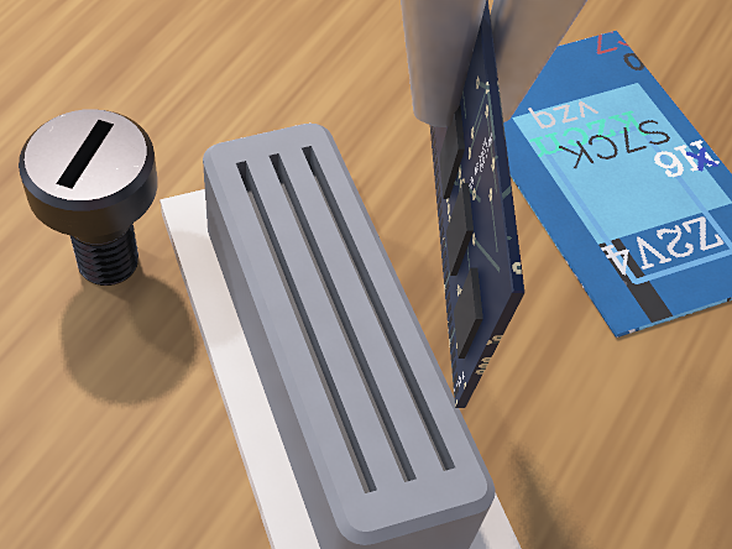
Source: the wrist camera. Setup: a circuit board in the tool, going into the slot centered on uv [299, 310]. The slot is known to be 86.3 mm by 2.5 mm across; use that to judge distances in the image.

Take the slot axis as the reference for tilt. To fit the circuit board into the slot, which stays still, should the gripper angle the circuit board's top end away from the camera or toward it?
Angle the top end 7 degrees away from the camera.
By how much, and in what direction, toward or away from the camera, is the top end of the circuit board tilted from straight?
7° toward the camera
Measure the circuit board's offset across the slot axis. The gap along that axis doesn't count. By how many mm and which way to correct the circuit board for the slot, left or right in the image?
22.4 mm left
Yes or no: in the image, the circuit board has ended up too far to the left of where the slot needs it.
No
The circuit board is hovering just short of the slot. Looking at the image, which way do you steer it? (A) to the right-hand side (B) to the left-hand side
B
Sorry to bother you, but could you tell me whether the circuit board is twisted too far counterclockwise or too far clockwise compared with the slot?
Clockwise
